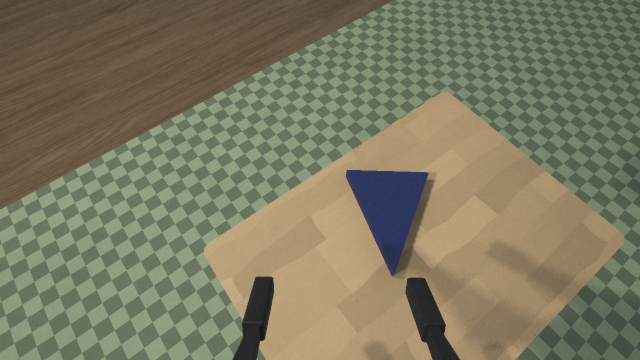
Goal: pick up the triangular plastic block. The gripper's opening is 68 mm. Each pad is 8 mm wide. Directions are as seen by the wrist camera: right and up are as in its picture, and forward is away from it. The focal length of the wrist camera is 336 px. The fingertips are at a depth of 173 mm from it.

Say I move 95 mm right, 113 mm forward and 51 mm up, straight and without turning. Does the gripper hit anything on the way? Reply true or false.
false

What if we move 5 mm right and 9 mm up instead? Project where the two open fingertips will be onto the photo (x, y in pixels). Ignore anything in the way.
[283, 268] and [415, 269]

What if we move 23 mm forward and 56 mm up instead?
[279, 176] and [396, 176]

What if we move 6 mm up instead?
[274, 272] and [406, 273]

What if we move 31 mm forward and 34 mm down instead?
[280, 324] and [393, 325]
